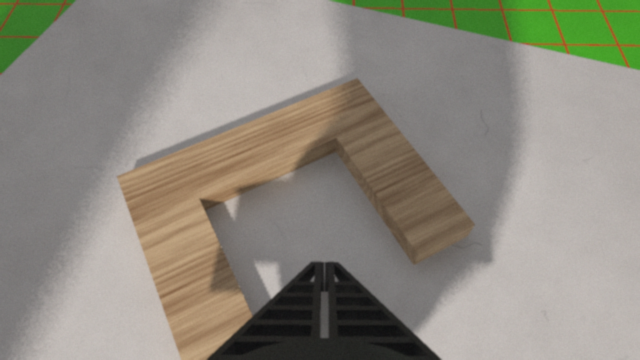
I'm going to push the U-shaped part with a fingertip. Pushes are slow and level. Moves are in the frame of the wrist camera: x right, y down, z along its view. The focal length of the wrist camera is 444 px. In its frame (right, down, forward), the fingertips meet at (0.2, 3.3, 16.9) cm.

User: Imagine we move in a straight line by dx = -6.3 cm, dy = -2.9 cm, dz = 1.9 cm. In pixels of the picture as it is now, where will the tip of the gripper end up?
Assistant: (174, 189)

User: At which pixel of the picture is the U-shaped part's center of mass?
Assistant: (281, 190)

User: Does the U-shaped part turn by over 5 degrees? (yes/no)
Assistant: yes
